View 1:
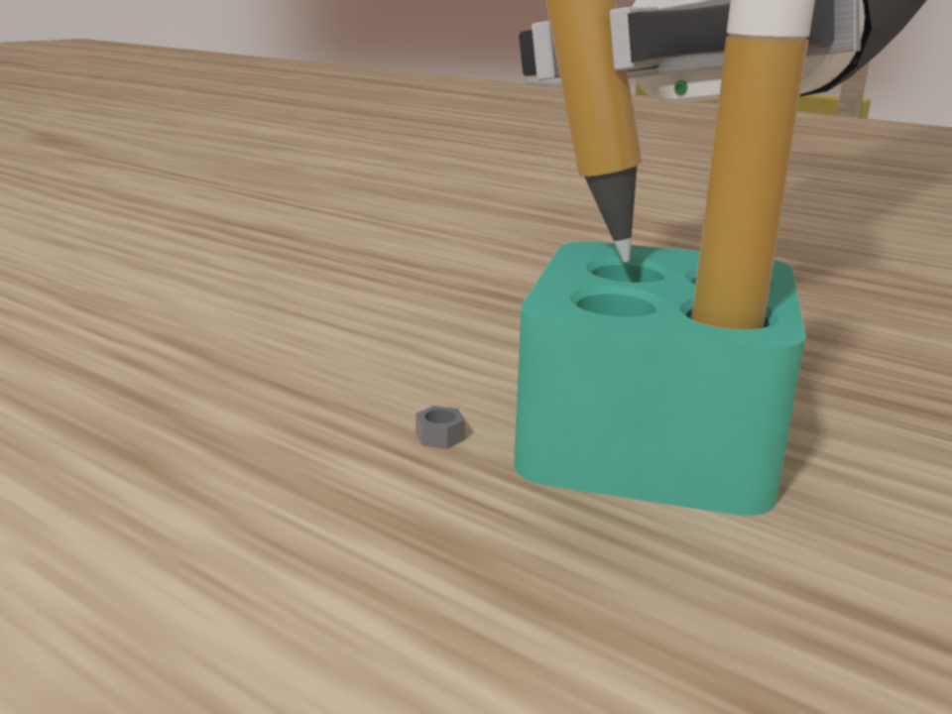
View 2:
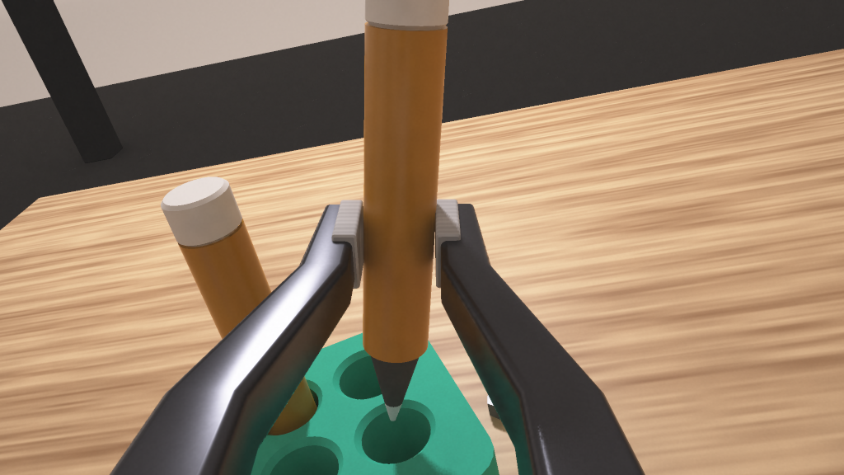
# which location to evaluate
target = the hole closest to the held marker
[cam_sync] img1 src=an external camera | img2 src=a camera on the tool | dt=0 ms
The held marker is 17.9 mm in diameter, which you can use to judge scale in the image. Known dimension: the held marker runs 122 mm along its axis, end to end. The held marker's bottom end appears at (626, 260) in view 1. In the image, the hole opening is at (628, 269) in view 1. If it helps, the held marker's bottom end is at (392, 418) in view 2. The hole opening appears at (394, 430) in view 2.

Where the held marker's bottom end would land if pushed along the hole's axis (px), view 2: (395, 425)
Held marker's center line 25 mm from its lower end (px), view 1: (611, 175)
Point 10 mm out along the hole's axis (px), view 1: (631, 235)
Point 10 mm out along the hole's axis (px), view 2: (387, 406)

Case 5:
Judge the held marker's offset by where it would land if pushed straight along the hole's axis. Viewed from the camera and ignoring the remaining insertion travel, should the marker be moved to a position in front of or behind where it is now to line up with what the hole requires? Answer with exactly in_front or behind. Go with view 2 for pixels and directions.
in_front

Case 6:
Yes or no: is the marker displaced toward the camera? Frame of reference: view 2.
No

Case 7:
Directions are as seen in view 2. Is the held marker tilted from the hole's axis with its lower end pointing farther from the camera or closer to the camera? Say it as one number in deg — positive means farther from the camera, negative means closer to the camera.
-1

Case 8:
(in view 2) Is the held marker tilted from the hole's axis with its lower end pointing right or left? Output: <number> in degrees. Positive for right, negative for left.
-15

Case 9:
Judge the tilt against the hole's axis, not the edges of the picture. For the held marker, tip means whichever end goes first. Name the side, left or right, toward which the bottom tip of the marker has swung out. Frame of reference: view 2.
left
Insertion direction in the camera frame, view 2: [0.20, 0.85, 0.49]
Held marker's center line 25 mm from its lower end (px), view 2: (395, 348)
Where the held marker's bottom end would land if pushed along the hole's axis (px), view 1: (625, 270)

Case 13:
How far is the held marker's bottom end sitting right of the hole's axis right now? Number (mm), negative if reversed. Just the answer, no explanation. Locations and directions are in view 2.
0
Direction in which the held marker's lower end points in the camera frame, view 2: [-0.05, 0.90, 0.44]
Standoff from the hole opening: 3 mm
